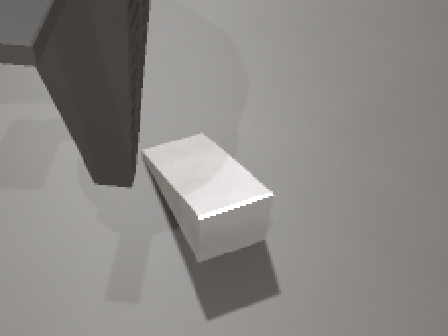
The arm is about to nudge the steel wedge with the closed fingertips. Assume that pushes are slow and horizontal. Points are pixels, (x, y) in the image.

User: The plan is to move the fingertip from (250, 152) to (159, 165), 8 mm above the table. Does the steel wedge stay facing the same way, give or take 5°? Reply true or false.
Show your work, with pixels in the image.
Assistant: In the image, it goes mostly left.
The center of mass is at (210, 194). Projected to the push's height, it's at (209, 200).
The push's line passes above the center of mass.
Pushing left, above the center of mass, turns it counterclockwise.
Answer: false
